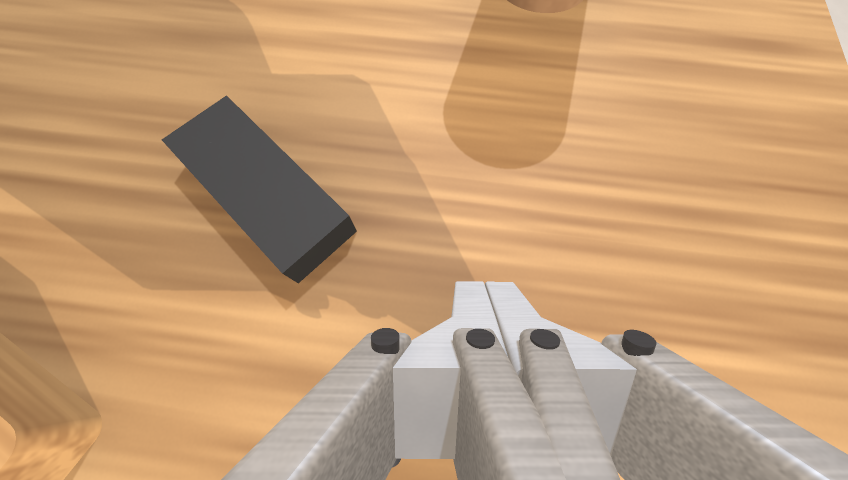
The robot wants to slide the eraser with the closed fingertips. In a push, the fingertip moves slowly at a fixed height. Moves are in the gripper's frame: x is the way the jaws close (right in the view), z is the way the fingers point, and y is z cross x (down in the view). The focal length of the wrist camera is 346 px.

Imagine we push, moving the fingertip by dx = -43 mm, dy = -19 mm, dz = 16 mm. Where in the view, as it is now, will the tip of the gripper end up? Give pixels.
(314, 219)

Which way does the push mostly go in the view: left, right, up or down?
left

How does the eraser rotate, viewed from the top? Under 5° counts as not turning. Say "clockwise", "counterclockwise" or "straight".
straight
